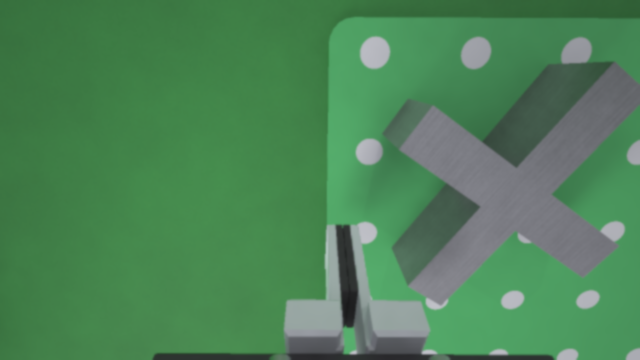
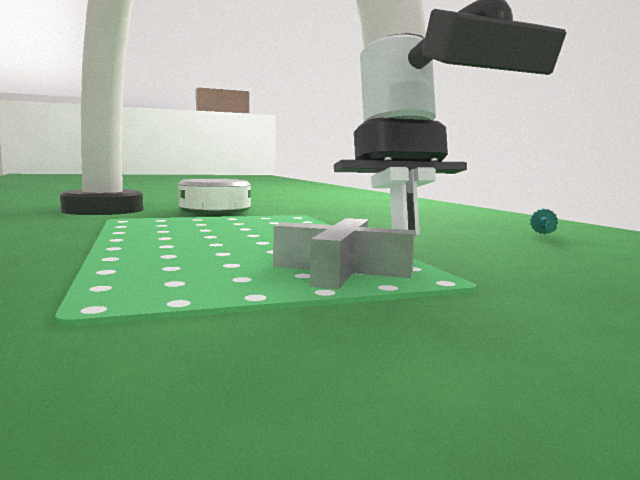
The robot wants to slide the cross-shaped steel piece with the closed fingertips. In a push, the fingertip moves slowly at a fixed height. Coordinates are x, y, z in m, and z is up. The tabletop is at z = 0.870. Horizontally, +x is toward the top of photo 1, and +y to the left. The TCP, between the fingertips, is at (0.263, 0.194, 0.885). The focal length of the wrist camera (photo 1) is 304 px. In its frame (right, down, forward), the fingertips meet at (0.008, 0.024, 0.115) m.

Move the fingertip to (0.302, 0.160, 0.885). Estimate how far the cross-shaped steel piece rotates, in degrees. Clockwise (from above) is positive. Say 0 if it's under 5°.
23
